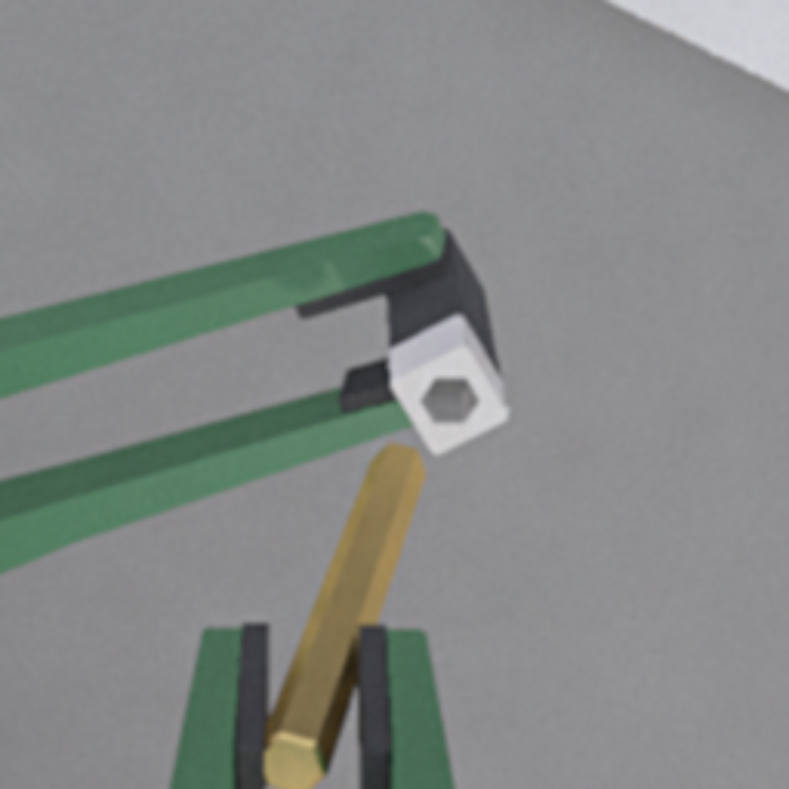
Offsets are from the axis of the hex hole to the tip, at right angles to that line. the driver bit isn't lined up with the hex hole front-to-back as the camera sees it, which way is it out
back, away from the camera

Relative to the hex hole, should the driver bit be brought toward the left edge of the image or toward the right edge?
It should be brought toward the right edge.

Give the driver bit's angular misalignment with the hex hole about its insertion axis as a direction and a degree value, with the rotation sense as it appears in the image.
clockwise 10.9 deg

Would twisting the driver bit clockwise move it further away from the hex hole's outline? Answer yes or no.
Yes

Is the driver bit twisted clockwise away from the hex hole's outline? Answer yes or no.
Yes

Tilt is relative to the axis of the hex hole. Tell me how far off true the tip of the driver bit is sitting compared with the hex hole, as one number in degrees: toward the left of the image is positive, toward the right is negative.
-9.9°

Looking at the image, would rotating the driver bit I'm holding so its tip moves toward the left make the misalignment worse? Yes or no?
No

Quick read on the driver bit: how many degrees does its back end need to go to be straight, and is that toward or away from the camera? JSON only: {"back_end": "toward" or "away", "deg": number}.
{"back_end": "away", "deg": 4.4}

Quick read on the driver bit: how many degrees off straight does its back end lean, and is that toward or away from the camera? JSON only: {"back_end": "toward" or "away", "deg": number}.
{"back_end": "toward", "deg": 4.4}

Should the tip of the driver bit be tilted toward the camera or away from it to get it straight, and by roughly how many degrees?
Toward the camera, 4.4°
